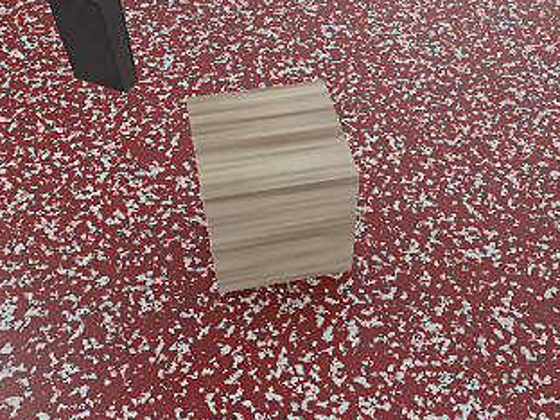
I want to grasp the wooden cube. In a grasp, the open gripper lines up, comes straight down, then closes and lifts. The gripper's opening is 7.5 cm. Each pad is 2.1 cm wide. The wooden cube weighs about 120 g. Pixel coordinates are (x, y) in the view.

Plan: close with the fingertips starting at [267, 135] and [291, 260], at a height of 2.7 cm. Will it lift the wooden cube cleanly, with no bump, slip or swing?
Yes
